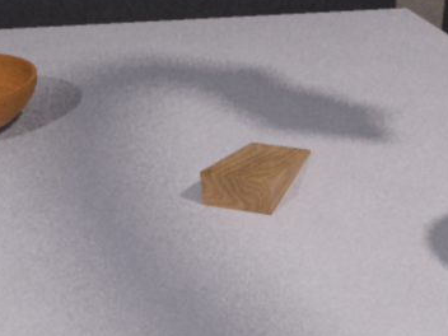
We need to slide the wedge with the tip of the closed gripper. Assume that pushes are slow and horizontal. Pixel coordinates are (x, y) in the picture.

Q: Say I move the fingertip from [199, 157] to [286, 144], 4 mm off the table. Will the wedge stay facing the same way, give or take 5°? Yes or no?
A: No
